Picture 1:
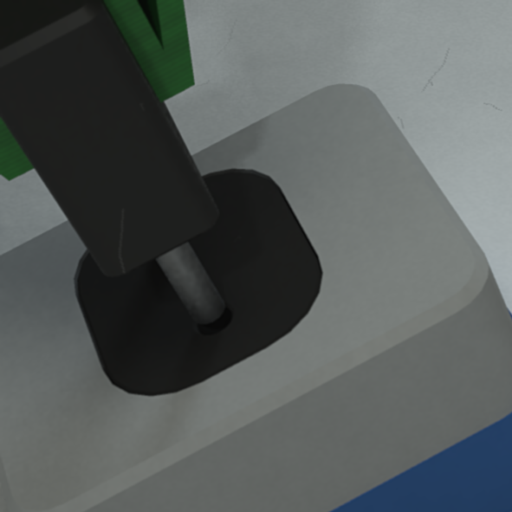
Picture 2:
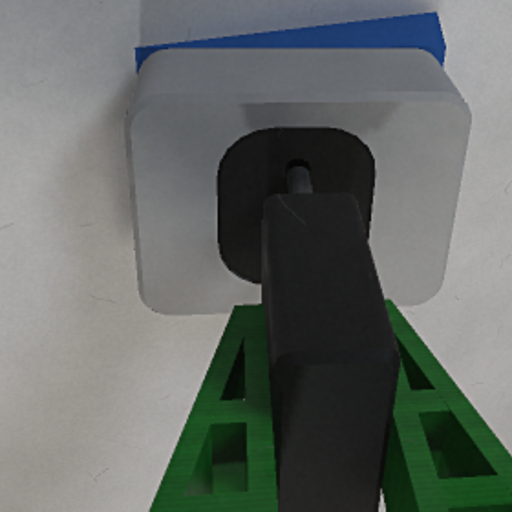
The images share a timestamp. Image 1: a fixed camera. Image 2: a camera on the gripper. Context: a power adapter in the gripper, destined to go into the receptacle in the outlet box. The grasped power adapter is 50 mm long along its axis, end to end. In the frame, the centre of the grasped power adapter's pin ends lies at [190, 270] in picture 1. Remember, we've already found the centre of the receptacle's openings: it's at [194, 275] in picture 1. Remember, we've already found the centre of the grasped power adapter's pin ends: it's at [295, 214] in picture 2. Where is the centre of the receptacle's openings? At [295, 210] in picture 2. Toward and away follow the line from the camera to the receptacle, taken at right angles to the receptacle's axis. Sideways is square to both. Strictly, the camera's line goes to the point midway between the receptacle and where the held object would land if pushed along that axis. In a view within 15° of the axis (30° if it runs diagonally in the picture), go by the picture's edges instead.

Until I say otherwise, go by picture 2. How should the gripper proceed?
It's lined up and straight, so push it straight in.
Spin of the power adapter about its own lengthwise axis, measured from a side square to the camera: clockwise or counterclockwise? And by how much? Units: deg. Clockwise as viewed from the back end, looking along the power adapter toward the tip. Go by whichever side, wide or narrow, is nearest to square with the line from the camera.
8° clockwise
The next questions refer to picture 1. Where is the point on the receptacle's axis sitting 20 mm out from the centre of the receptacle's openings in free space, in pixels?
[127, 164]
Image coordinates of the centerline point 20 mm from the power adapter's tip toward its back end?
[123, 159]
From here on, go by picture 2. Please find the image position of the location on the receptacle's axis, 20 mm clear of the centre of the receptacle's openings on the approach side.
[306, 283]
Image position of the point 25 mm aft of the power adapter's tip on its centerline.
[309, 311]
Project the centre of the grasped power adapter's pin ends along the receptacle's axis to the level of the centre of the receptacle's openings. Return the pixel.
[295, 211]
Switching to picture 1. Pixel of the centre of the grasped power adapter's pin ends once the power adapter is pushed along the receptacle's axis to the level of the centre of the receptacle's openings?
[194, 276]
